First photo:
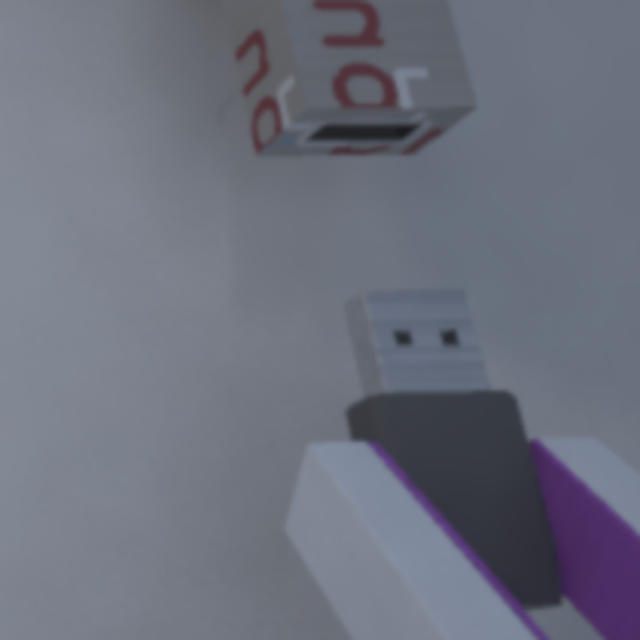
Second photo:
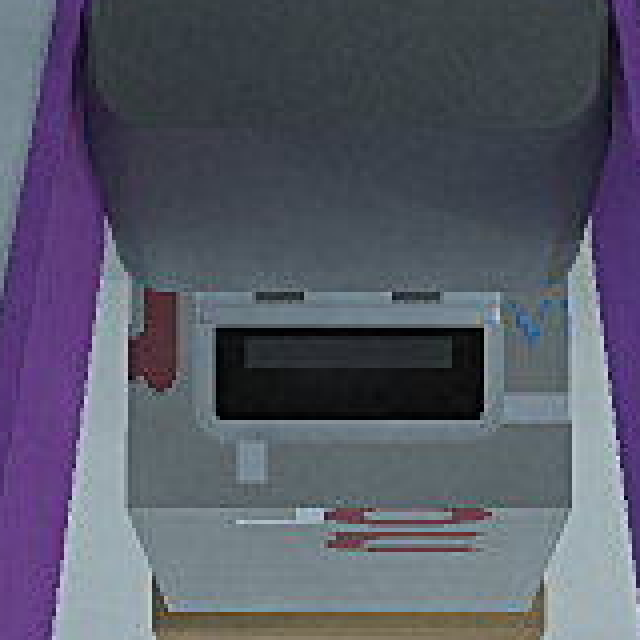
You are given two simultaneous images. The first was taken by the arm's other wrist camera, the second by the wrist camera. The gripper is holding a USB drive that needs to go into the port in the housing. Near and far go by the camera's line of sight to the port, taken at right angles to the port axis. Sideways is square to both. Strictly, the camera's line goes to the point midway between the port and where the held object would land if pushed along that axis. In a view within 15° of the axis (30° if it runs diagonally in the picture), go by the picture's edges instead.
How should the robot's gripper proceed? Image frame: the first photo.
It's lined up and straight, so slide it straight in.
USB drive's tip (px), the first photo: (403, 295)
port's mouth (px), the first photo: (363, 132)
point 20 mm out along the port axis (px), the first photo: (401, 291)
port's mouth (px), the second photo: (349, 368)
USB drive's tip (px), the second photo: (348, 272)
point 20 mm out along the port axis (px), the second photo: (349, 275)
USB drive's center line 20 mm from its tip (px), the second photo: (348, 146)
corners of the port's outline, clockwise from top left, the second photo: (215, 316), (482, 316), (484, 421), (213, 421)
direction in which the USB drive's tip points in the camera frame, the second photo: [0.00, 0.29, 0.96]
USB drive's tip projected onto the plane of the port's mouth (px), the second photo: (347, 368)
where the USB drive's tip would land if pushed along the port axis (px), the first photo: (363, 132)
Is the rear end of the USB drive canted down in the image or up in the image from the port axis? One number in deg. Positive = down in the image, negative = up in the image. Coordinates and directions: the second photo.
0
